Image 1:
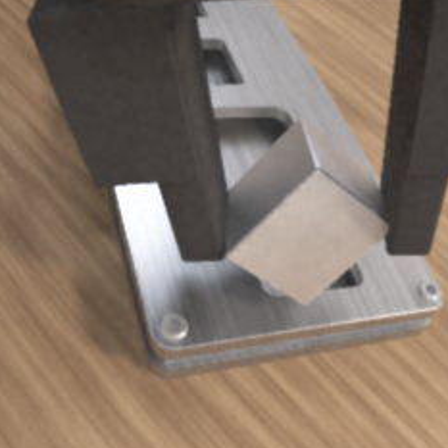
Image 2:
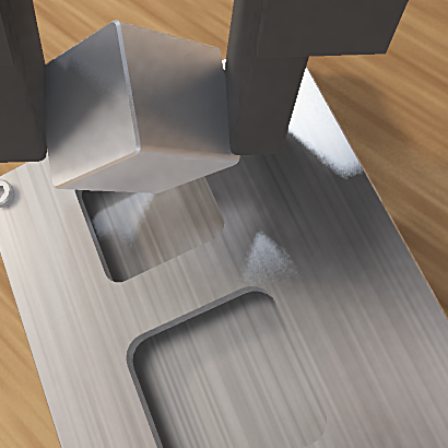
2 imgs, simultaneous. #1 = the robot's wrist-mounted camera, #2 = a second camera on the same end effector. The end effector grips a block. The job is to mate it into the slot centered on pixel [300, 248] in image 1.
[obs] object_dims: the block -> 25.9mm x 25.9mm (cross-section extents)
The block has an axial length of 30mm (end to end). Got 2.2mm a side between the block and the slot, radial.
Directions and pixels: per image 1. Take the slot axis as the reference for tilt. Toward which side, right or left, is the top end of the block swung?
right

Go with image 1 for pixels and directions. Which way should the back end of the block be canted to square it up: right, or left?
It should be canted left.

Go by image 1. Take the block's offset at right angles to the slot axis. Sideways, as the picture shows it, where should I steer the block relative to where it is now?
Further right

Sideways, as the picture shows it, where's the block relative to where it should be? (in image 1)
Too far left

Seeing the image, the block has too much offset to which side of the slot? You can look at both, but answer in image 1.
The left

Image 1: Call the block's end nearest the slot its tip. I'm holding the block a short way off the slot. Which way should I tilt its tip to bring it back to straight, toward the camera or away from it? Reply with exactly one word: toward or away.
away

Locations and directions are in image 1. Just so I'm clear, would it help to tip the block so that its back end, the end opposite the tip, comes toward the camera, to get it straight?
Yes

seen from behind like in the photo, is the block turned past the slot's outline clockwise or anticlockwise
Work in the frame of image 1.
clockwise

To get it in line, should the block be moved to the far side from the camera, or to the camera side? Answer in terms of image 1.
To the far side from the camera, 16.4 mm.

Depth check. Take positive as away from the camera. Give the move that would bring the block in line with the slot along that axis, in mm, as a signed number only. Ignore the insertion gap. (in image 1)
+16.4

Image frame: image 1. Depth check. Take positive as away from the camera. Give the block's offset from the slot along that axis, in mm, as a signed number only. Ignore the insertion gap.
-16.4
